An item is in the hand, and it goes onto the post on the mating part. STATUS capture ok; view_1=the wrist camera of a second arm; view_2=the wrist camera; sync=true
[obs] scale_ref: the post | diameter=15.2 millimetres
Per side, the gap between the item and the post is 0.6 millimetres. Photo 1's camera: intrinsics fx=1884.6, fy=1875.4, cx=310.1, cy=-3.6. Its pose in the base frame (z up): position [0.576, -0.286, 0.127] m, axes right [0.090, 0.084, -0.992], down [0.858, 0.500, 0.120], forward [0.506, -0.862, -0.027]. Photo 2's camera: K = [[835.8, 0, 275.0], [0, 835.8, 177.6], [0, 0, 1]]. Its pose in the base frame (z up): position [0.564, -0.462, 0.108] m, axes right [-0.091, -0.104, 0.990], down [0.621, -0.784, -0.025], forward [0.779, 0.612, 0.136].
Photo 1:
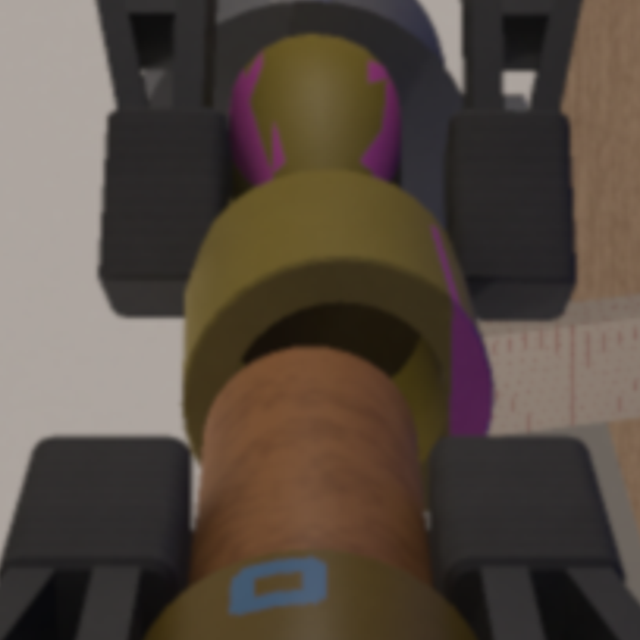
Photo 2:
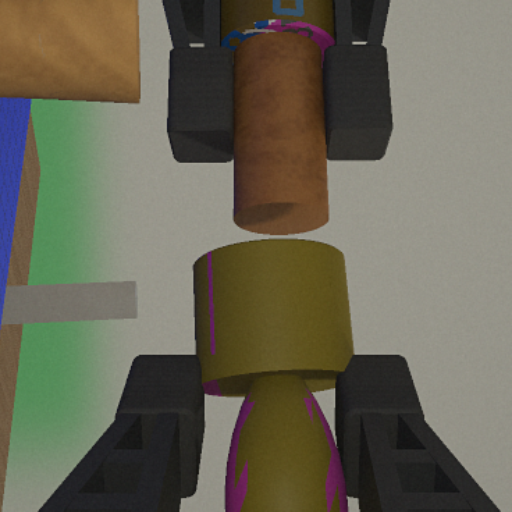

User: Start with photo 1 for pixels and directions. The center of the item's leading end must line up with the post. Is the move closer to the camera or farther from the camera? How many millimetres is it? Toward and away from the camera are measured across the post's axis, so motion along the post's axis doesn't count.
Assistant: 0 mm
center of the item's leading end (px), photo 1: (338,402)
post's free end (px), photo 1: (310,444)
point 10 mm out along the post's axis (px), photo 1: (310,381)
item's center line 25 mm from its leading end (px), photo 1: (320,270)
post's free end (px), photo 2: (281,219)
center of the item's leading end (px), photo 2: (268,262)
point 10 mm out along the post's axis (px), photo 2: (282,280)
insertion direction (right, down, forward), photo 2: [-0.02, -0.92, 0.39]
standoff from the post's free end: 7 mm
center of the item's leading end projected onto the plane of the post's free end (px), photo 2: (268,220)
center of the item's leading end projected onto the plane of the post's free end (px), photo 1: (340,448)
